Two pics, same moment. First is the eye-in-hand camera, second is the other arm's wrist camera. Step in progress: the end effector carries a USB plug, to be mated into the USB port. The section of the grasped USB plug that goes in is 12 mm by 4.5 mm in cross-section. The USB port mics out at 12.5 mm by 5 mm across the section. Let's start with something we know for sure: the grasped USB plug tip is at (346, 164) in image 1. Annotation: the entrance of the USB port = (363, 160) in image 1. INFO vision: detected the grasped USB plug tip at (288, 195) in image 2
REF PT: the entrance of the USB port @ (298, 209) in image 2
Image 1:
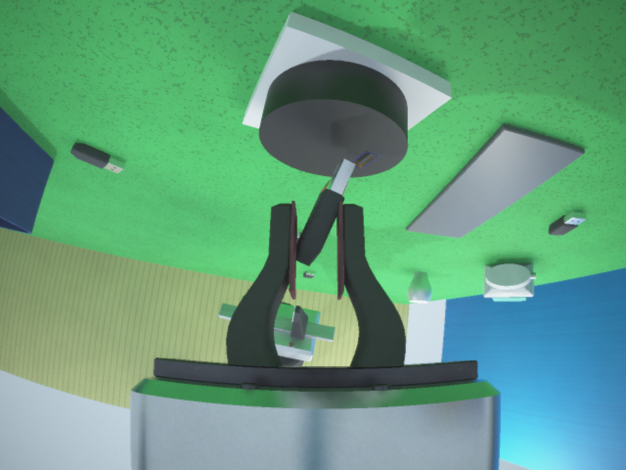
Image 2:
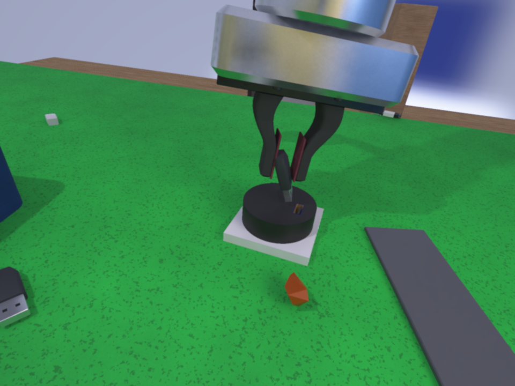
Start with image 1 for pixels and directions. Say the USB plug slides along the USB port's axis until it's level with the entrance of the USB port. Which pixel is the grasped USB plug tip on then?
(347, 148)
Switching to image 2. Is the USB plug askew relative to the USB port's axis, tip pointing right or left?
right
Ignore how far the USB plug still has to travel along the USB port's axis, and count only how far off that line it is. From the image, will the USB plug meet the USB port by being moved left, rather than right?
No
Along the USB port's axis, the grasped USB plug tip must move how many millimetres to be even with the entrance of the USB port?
6.3 mm
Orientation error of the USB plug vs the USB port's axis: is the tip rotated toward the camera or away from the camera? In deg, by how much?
away, 16°
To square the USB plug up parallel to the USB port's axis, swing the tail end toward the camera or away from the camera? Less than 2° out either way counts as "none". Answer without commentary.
away
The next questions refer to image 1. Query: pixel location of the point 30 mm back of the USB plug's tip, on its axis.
(310, 242)
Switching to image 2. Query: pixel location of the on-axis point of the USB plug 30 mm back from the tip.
(281, 163)
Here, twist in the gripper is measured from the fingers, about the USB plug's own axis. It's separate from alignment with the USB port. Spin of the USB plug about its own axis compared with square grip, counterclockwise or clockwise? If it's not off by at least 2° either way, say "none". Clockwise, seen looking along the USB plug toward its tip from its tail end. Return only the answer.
clockwise
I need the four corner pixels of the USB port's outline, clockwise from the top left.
(297, 203), (303, 205), (300, 214), (293, 212)
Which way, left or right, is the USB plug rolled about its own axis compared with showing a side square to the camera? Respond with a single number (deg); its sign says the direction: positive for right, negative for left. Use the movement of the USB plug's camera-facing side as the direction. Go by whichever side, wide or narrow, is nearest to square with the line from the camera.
-12
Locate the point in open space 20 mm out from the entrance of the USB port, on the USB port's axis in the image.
(303, 184)
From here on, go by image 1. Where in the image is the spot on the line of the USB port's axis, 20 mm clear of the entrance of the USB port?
(359, 209)
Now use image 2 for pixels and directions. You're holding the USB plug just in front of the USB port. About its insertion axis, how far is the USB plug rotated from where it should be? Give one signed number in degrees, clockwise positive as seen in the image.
-11°
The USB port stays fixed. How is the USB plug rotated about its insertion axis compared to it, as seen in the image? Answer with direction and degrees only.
counterclockwise 11 degrees
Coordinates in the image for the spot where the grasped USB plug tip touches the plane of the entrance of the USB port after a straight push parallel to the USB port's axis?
(287, 203)
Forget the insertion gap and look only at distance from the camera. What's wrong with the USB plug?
Too far from the camera.
